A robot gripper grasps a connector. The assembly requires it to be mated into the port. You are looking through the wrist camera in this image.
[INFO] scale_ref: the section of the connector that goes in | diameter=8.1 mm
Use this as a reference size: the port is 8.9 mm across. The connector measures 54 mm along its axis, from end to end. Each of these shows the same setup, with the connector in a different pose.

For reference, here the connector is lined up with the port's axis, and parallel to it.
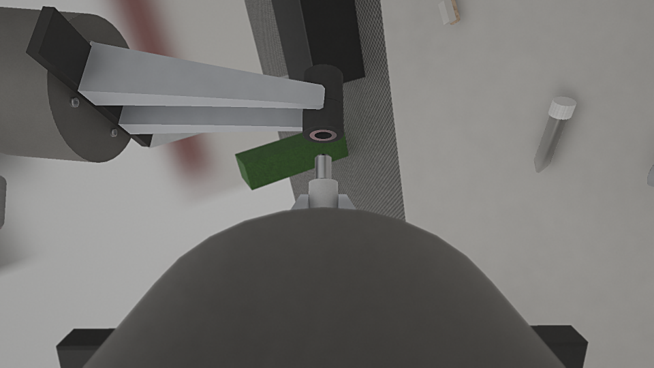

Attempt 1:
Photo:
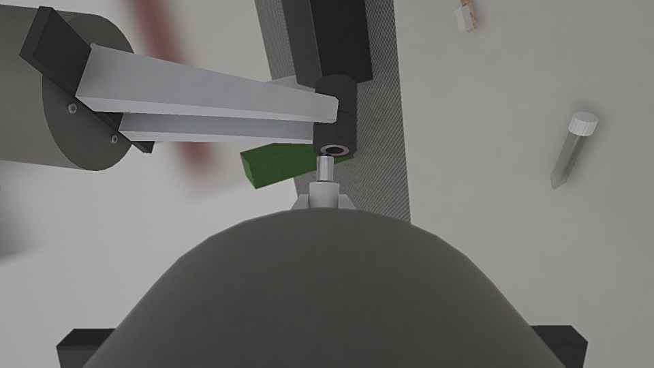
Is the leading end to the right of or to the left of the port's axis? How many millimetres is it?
4 mm left
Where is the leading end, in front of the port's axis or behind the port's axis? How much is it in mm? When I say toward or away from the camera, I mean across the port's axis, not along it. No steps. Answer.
5 mm behind
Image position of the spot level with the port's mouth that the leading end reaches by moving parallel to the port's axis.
(325, 153)

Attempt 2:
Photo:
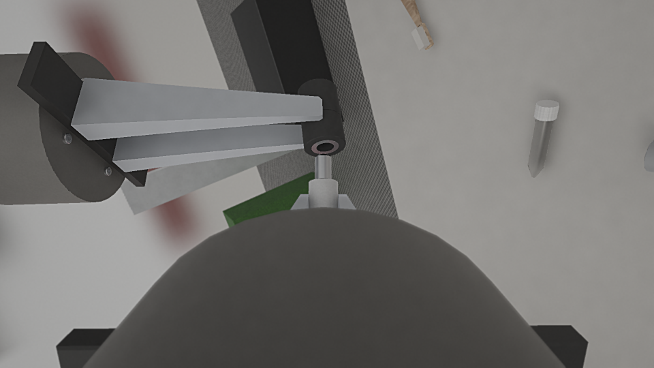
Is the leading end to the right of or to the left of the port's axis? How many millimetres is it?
2 mm left
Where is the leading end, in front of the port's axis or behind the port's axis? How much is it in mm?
1 mm behind
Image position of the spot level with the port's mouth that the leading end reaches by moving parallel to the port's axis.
(322, 149)

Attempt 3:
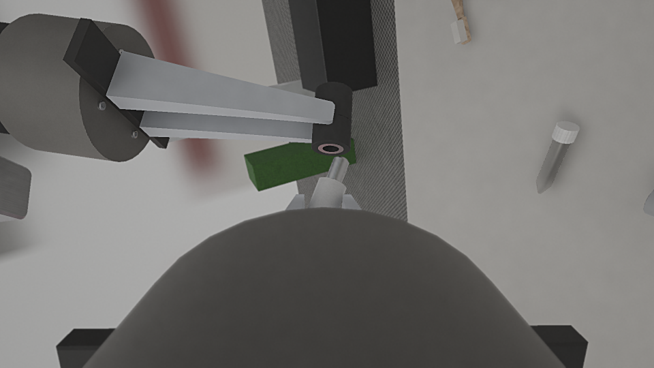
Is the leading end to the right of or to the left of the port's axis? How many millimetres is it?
6 mm right
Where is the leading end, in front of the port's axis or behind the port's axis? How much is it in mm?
11 mm in front
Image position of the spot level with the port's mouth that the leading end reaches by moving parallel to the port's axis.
(343, 140)

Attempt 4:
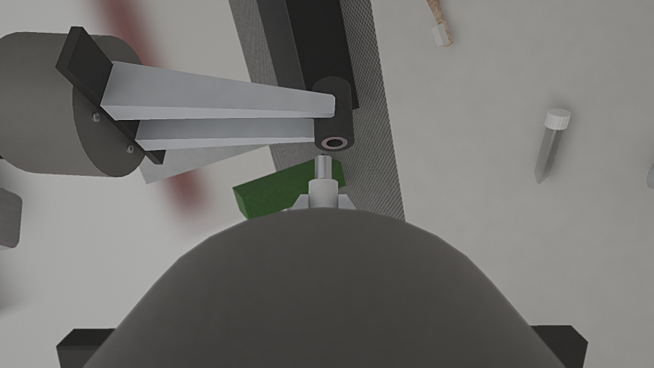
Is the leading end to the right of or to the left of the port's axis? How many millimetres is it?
6 mm left
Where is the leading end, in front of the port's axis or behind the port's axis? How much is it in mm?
7 mm in front
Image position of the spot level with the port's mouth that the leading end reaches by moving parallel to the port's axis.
(322, 137)
